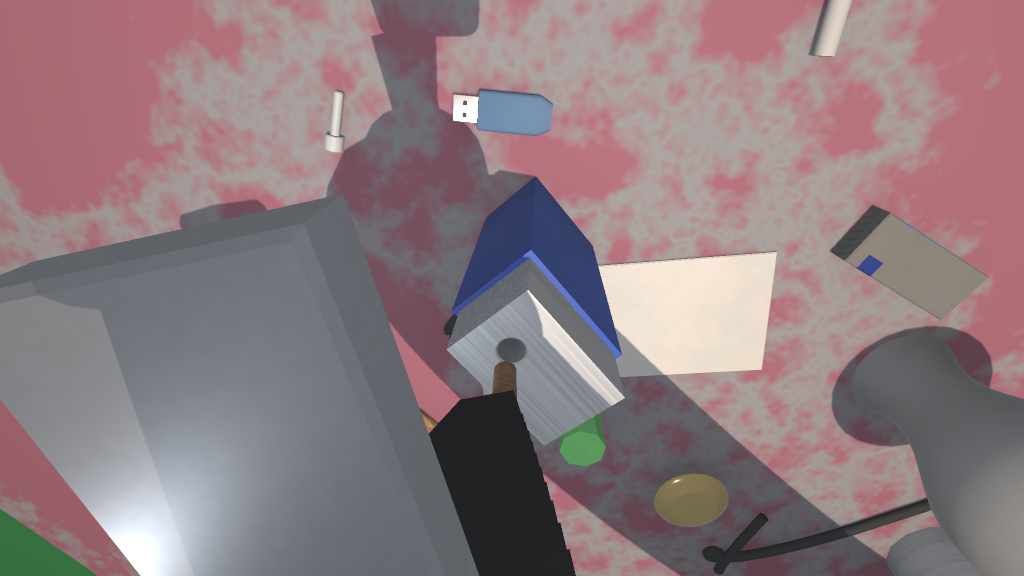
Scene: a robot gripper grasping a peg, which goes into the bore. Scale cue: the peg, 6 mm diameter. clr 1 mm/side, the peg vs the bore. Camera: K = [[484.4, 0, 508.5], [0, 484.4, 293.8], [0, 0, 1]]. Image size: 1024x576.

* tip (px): [505, 371]
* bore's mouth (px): [511, 351]
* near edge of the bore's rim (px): [513, 339]
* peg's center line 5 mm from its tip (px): [504, 381]
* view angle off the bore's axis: 32 deg
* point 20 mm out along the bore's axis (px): [506, 395]
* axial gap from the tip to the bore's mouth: 9.2 mm
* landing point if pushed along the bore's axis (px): [507, 352]
